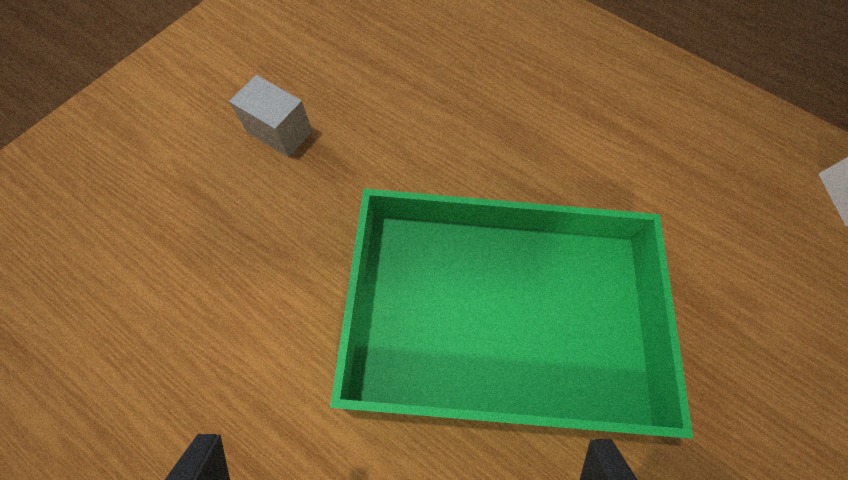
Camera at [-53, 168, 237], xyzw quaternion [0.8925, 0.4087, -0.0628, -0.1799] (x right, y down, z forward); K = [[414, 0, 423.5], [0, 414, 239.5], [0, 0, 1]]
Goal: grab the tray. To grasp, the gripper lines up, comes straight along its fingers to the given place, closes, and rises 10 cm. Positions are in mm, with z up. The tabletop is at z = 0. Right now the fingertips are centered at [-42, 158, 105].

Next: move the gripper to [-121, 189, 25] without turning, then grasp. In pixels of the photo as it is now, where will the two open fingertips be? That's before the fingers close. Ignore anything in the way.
[259, 272] and [448, 277]

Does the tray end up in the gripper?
Yes.

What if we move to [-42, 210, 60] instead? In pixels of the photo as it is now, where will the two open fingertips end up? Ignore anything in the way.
[382, 355] and [621, 359]

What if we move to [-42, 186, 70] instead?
[330, 395] and [594, 400]
